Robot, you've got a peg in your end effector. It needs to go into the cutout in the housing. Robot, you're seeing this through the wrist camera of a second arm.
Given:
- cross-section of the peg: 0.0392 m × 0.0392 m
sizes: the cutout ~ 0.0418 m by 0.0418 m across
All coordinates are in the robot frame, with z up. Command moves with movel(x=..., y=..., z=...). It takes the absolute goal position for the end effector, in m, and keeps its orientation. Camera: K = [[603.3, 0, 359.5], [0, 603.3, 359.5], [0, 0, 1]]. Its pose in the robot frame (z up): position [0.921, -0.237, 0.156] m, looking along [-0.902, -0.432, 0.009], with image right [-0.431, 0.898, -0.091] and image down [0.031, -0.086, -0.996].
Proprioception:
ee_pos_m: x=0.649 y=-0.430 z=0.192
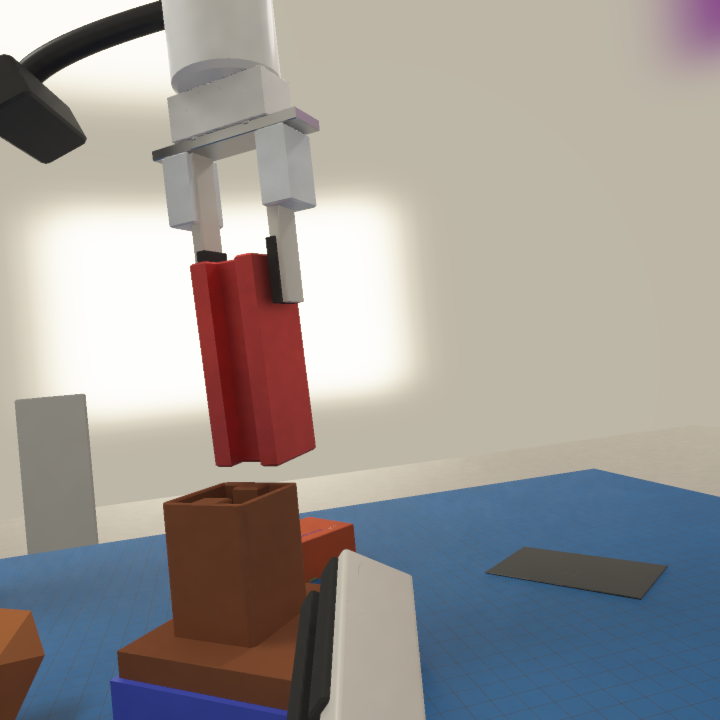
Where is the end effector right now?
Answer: x=0.649 y=-0.430 z=0.192
